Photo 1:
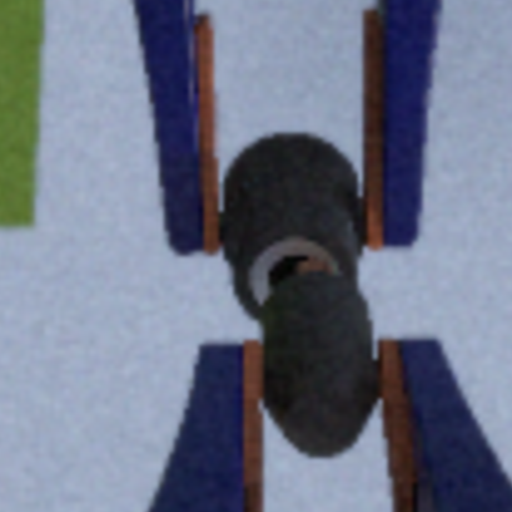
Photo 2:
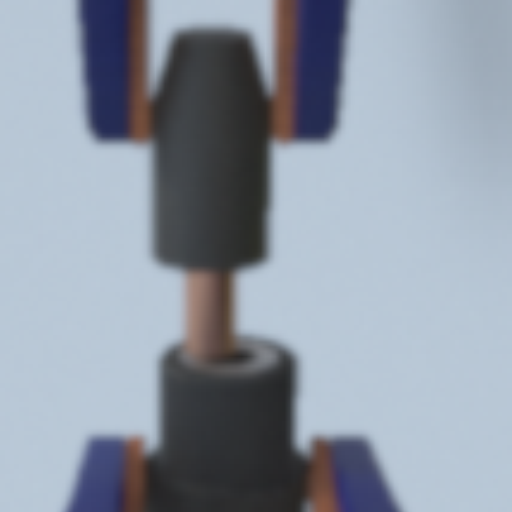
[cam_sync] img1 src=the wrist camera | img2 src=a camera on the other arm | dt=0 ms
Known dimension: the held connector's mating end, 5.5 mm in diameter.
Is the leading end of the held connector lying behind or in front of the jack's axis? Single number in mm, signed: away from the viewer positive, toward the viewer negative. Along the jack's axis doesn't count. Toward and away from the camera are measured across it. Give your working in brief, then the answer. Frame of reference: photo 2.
Photo 2: tip at (210, 355), jack at (228, 356)
Photo 1: tip at (312, 277), jack at (295, 278)
Let g be the gap along the axis, d the offset away from photo 2's camera, and s the offset to the right in photo 2
s ≈ -1.9 mm
In photo 2 it looks 0.0 mm out along the axis: 0.94 g + 0.34 d = 0.0
In photo 1 it looks -0.1 mm out along the axis: 0.44 g + 0.9 d - 0.05 s = -0.1
Solving: g = 0.1 mm, d = -0.3 mm
Final answer: -0.3
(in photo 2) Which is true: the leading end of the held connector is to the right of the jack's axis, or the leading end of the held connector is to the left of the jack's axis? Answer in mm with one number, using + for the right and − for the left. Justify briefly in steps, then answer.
Tip at (210, 355), jack at (228, 356)
Gap along the axis ≈ 0.2 mm
Pushed straight in, it lands at (210, 357)
Its miss has a component of 18.4 px to the left
Scale that way ≈ 9.48 px/mm
Offset = 18.4 / 9.48 = 1.9 mm
Final answer: -1.9
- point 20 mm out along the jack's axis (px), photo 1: (300, 360)
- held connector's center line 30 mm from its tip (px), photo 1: (321, 405)
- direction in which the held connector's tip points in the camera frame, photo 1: [-0.01, -0.46, 0.89]
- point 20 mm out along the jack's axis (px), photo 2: (230, 171)
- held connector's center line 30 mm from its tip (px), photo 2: (212, 72)
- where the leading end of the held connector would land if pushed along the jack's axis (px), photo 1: (312, 276)
